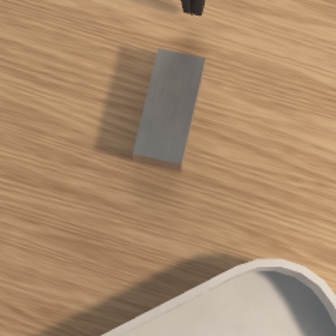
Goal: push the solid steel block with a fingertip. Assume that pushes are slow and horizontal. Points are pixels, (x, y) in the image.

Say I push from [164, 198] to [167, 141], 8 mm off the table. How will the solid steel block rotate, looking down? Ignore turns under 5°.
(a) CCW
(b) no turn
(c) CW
b
